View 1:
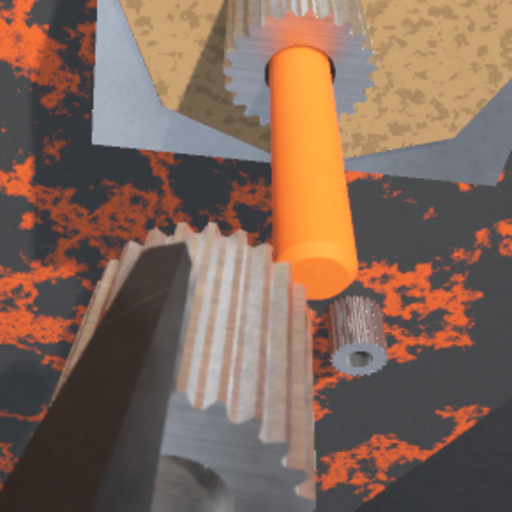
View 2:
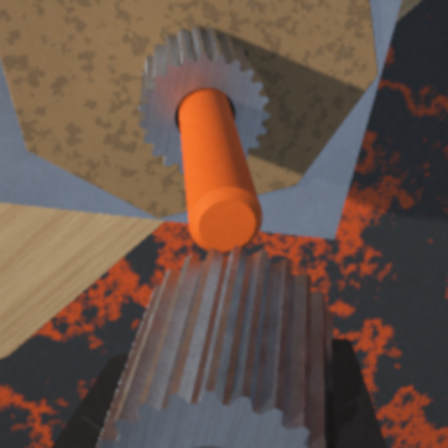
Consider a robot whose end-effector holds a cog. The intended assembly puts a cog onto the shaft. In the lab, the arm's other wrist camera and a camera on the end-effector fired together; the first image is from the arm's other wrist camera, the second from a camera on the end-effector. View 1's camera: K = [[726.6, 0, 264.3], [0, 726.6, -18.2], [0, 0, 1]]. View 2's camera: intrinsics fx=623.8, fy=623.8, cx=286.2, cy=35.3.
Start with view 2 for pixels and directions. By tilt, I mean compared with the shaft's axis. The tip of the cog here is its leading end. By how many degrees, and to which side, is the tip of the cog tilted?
14.0° to the right
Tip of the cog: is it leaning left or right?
Right.
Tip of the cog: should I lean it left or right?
Left.
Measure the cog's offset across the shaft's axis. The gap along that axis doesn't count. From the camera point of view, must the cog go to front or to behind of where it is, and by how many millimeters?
To front, 14.3 mm
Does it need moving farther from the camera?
No.
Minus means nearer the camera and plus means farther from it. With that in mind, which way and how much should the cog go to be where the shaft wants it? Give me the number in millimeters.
-14.3 mm
